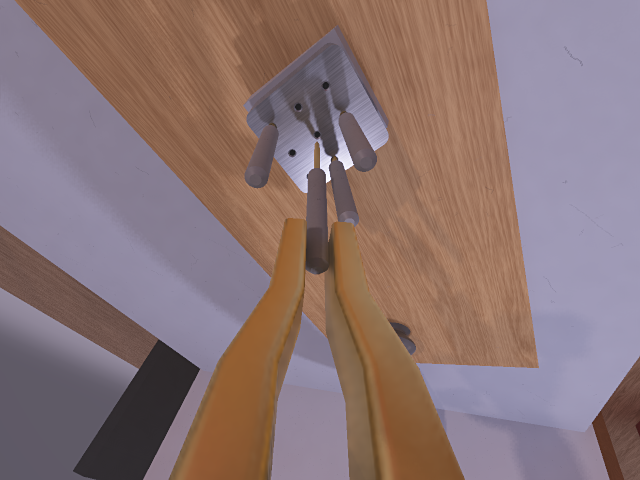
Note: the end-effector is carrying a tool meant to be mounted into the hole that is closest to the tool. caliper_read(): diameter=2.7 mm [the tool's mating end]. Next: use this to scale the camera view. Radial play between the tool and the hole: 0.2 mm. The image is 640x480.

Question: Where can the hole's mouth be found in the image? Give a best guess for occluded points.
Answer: (317, 135)
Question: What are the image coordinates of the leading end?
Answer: (317, 141)
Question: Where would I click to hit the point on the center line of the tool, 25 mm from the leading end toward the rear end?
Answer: (316, 167)
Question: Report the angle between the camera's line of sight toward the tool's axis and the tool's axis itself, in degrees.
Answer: 27
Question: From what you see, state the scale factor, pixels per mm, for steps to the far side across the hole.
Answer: 2.0
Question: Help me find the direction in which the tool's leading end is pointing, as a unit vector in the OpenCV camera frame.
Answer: [0.00, -0.71, 0.71]
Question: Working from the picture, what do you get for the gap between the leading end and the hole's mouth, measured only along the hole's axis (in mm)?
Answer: 2.1
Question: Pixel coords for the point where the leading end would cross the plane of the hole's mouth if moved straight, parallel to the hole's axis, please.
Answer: (316, 140)
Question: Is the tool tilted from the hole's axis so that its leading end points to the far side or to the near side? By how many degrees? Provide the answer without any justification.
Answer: 9° to the near side
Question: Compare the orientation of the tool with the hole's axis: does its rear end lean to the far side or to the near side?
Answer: far side
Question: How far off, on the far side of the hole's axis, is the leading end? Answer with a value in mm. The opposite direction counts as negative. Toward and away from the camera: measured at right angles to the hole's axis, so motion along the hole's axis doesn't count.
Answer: 2.5
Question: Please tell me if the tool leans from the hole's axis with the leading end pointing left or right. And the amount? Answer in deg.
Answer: 3° right
